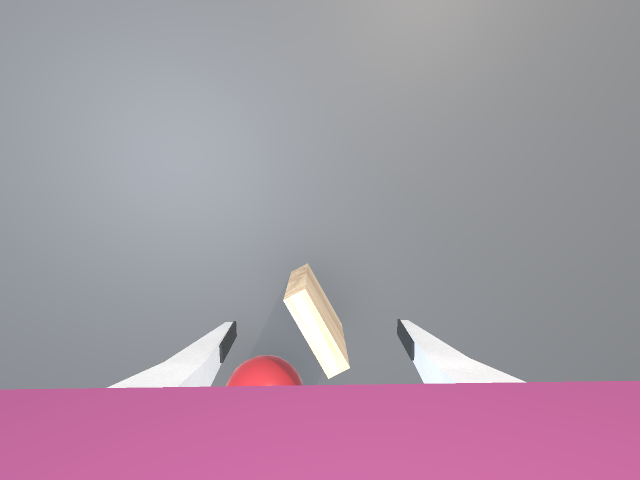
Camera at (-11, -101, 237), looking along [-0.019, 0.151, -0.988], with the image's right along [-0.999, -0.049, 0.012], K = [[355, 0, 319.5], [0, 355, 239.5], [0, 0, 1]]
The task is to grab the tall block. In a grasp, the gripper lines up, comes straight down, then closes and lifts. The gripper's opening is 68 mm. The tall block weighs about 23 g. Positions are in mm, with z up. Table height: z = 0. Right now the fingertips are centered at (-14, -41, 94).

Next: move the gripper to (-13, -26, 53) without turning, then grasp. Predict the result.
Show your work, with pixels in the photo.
Open fingertips: (250, 325) and (376, 324)
Their height above the table: 53 mm
Way in: clear.
The fingers overlap it by 8 mm from their tips.
Width at the pads: 17 mm
Once gripped, the pads press on it head-on.
Weight: about 23 g
Center of mass: (316, 314), 3 mm horizontally from the middle of where it's gripped
The pads can hold that.
Answer: It's held firmly, and lifts cleanly.

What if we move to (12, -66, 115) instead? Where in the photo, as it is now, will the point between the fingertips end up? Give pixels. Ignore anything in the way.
(245, 283)

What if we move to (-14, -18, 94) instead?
(314, 378)

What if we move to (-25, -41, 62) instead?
(337, 304)

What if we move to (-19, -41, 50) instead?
(326, 296)

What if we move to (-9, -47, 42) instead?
(308, 281)

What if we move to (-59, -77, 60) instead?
(408, 237)

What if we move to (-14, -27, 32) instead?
(315, 309)

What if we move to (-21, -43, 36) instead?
(327, 285)
